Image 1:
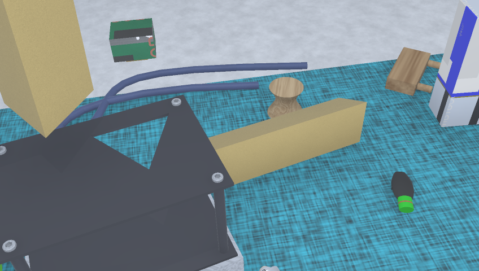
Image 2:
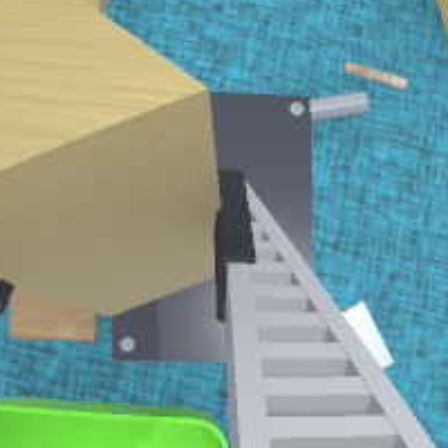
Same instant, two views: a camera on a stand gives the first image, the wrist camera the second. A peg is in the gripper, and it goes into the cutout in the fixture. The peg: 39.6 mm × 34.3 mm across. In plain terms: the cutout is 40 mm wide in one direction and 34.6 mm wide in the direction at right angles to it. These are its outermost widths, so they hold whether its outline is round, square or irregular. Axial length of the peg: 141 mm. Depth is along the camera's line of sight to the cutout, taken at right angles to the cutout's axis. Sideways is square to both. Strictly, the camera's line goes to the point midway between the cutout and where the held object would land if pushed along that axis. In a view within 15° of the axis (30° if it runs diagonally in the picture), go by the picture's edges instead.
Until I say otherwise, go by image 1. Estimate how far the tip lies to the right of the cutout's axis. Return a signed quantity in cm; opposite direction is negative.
-3.37
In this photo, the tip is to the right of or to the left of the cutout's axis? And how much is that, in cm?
3.37 cm left
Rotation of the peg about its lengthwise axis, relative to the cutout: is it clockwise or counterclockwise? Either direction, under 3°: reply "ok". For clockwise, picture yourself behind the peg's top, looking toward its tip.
clockwise
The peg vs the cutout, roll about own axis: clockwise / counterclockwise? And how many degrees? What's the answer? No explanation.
8° clockwise
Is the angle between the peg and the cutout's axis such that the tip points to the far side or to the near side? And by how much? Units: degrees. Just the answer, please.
6° to the near side
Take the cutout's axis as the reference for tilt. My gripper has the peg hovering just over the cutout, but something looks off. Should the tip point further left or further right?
Further right.
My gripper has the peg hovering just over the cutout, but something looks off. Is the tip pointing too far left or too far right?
Too far left.
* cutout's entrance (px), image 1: (136, 138)
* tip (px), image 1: (48, 109)
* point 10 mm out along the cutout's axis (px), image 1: (132, 122)
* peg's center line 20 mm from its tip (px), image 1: (36, 68)
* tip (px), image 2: (155, 260)
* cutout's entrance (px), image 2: (182, 173)
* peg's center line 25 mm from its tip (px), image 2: (144, 247)
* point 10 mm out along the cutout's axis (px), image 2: (183, 167)
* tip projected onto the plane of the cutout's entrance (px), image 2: (157, 267)
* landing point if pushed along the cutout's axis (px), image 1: (62, 147)
